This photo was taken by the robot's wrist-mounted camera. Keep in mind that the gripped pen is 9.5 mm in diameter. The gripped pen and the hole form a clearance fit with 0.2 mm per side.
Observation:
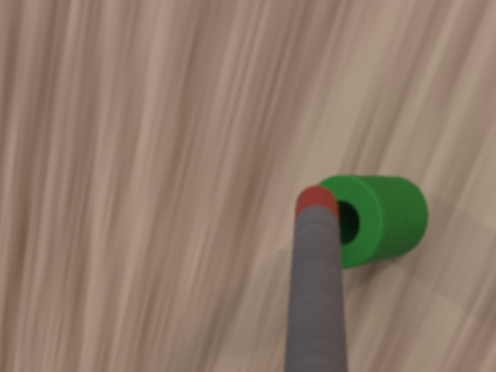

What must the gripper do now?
Swing the gripped pen's tail end 18° toward the top of the picture and 24° away from the viewer, pivoting on its leading end. Shift the gripped pen 4.0 mm toward the bottom of the picture and 2.1 mm toward the viewer. Then slide it straight in.
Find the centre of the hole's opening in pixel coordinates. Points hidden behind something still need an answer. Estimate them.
(340, 223)
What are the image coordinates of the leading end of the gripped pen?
(316, 206)
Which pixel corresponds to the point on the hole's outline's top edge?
(338, 200)
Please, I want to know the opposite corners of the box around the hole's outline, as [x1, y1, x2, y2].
[321, 200, 360, 245]
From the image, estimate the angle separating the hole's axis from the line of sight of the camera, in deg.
24°
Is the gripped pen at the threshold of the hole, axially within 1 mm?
no
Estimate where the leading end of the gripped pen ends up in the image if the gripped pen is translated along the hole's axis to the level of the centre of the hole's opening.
(330, 205)
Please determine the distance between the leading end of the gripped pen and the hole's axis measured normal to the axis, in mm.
4.6 mm
